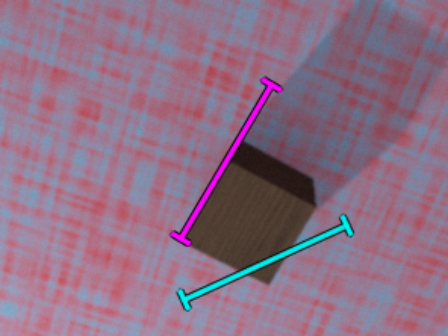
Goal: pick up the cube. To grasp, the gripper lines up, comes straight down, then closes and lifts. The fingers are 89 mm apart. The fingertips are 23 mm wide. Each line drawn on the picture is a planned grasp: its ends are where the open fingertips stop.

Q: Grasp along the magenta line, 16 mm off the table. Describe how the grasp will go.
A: It's held firmly, and lifts cleanly.
